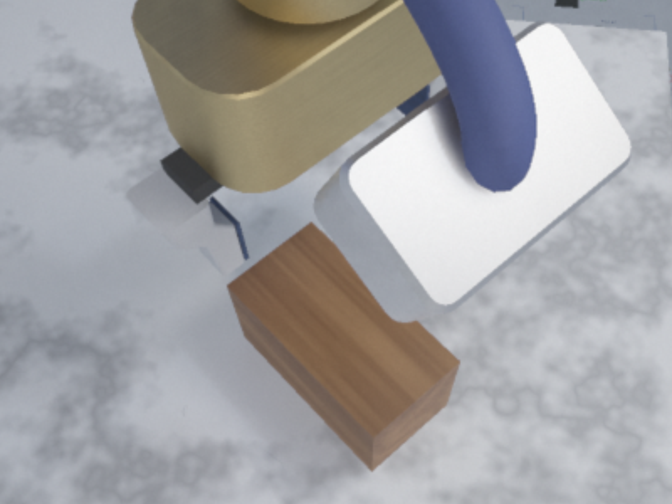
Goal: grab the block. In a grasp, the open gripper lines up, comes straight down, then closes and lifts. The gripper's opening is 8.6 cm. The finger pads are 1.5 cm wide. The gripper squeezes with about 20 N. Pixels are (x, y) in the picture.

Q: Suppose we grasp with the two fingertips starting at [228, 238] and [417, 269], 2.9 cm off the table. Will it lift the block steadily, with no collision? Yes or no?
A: No
